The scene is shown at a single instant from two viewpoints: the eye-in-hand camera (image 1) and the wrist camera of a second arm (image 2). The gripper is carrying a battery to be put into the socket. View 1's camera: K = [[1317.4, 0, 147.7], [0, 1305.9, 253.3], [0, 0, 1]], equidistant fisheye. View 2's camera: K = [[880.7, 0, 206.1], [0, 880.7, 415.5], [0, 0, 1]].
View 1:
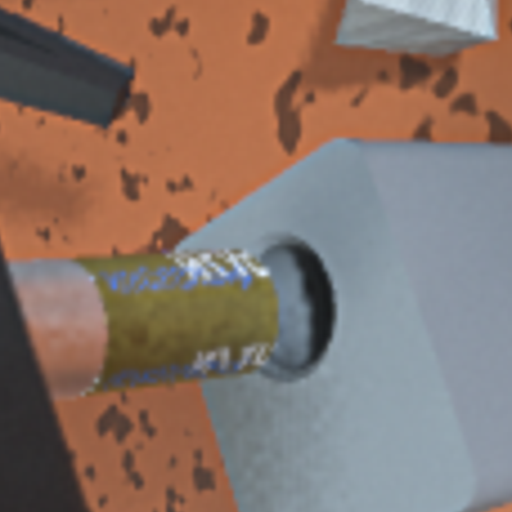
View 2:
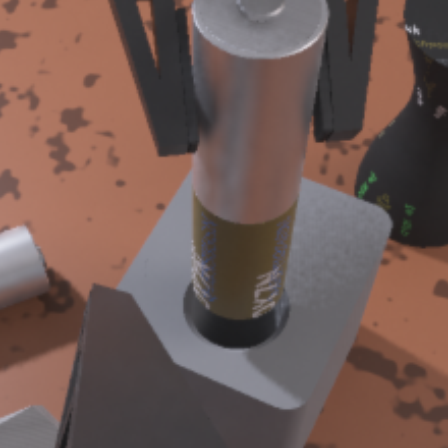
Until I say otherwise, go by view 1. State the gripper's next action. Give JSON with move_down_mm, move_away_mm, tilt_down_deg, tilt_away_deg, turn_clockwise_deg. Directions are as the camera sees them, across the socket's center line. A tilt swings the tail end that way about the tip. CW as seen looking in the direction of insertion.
{"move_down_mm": 0.0, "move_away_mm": 0.0, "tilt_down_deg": 0, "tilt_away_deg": 0, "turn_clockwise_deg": 0}
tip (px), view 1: (236, 312)
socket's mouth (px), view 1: (280, 307)
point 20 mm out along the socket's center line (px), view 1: (177, 317)
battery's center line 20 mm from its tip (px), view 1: (127, 322)
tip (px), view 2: (238, 281)
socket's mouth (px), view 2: (236, 305)
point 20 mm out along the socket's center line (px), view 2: (241, 248)
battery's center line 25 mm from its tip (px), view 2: (245, 200)
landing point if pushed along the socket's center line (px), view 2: (236, 305)
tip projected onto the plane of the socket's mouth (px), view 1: (280, 307)
